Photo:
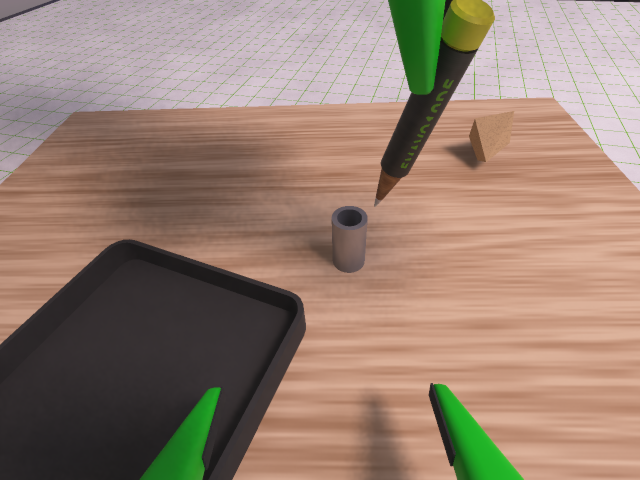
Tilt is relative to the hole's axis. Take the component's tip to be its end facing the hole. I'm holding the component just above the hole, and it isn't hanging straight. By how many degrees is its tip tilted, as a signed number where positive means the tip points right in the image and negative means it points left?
-13°
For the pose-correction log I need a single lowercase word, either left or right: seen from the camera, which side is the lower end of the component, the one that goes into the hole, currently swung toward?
left
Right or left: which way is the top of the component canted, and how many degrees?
Right, 13 degrees
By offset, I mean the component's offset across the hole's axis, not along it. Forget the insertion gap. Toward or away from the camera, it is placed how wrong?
Too much toward the camera
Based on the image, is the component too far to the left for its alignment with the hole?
No
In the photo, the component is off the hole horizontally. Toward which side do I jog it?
The left side
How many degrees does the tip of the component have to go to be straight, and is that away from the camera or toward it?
13°, toward the camera
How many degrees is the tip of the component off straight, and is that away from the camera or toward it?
13°, away from the camera
